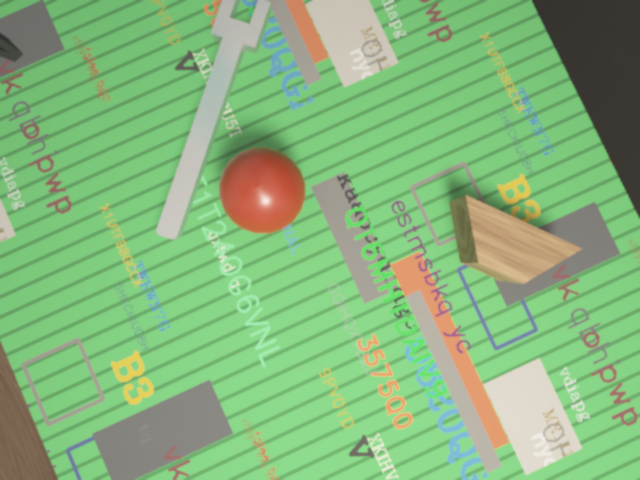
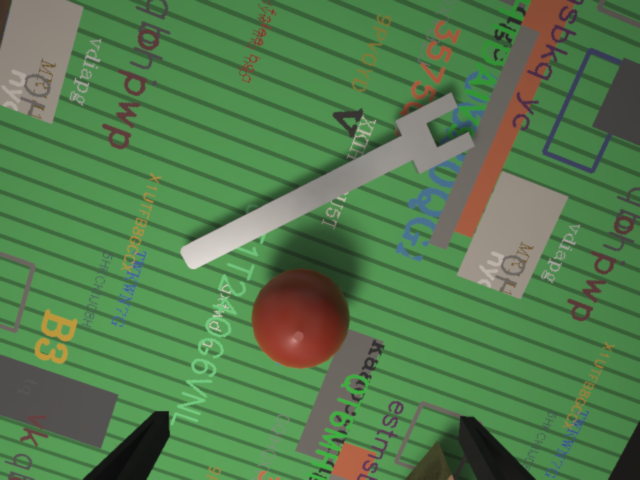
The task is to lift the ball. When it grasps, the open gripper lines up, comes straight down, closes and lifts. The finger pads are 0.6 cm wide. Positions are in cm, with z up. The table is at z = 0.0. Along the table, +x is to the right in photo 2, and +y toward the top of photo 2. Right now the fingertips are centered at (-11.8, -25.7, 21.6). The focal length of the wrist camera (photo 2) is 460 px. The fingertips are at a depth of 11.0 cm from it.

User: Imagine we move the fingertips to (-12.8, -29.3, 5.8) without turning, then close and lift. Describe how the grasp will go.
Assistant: It slips out of the fingers as they lift.

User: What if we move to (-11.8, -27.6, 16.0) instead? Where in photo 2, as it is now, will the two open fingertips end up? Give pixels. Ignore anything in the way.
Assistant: (221, 384) and (410, 387)

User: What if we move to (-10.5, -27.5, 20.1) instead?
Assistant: (238, 453) and (486, 457)

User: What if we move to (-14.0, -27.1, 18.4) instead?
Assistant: (136, 407) and (358, 411)

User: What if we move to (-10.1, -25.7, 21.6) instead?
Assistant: (241, 423) and (531, 428)
